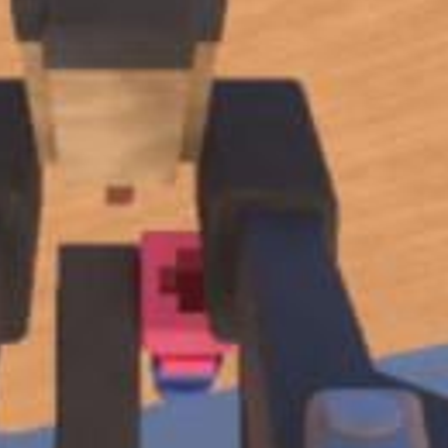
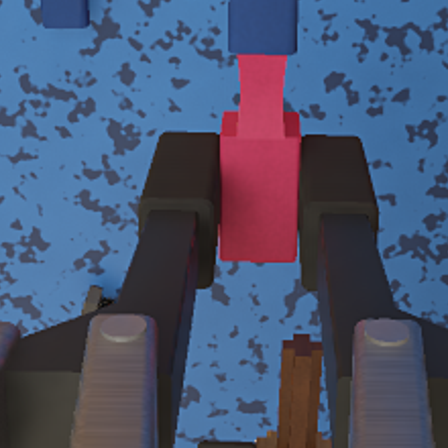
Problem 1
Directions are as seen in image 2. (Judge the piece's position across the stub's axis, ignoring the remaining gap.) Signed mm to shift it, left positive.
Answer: -8.3 mm
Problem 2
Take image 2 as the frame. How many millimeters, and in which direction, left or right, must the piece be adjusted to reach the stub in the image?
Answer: 8.3 mm, right
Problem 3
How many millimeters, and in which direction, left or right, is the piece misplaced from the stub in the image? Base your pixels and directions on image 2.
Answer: 8.3 mm, left
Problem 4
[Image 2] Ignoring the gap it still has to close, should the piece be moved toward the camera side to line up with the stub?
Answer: No
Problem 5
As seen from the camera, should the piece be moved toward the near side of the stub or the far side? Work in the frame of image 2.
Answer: far
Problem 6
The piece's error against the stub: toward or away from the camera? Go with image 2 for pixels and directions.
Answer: Toward
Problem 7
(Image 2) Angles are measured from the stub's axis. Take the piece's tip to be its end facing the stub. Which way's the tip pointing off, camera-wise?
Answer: Toward the camera.
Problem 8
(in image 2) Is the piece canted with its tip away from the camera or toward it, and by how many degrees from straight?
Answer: Tip toward the camera, 2°
